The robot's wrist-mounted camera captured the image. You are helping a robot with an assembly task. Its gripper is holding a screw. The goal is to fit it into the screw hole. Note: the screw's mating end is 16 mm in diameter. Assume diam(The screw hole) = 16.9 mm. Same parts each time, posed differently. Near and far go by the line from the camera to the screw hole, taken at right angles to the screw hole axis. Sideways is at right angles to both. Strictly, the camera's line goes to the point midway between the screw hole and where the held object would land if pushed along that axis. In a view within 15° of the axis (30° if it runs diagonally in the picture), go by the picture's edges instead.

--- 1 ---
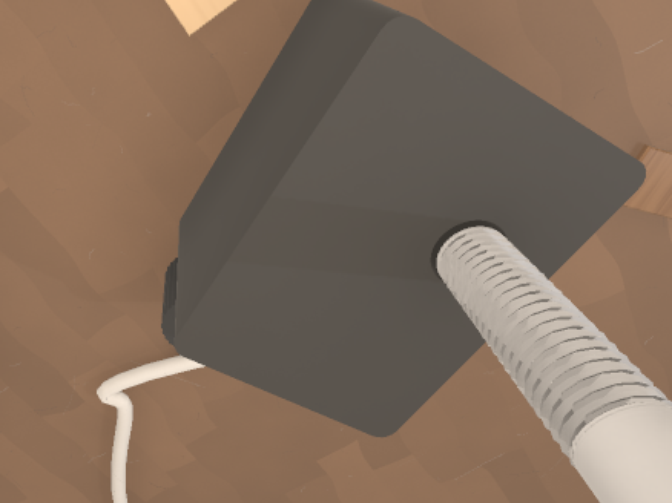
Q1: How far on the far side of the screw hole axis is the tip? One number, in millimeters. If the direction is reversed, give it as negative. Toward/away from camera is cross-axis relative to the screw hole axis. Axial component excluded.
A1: 0.0

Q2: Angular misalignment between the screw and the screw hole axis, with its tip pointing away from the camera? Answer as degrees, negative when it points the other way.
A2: 0

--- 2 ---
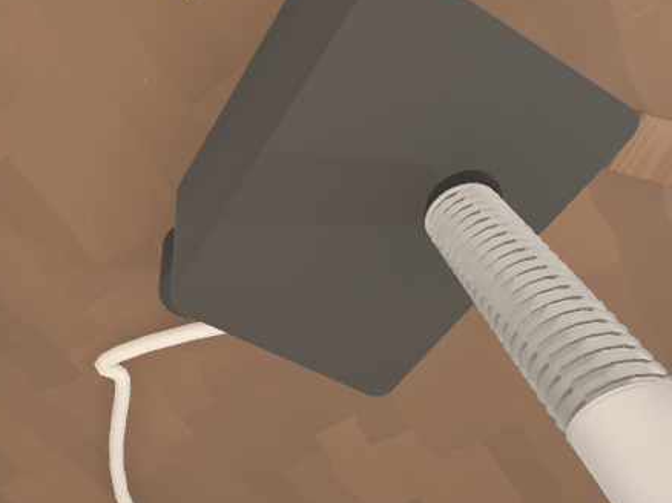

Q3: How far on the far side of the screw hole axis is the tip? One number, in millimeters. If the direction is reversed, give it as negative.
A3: -4.0

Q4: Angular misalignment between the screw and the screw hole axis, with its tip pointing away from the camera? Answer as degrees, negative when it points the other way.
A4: -7
